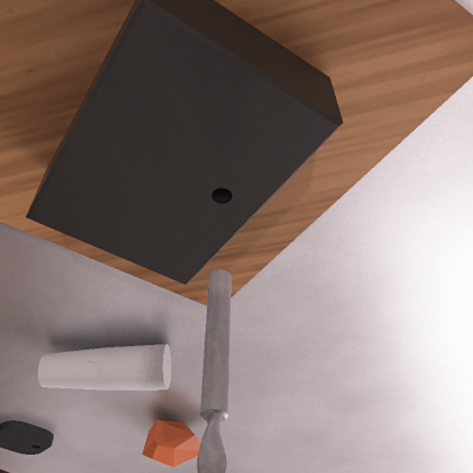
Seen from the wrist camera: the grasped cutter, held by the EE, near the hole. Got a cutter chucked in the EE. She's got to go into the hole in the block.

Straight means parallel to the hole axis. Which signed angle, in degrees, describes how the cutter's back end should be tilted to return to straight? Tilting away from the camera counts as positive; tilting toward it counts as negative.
-2°
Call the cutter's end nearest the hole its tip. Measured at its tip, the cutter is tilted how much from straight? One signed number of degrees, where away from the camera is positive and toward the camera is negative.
-2°
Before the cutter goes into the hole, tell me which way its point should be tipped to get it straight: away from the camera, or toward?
Away
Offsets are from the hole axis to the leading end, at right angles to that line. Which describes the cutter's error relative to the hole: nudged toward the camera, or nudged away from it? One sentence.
It's nudged away from the camera.
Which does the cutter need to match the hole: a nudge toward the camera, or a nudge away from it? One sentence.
It needs a nudge toward the camera.
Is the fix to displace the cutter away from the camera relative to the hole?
No
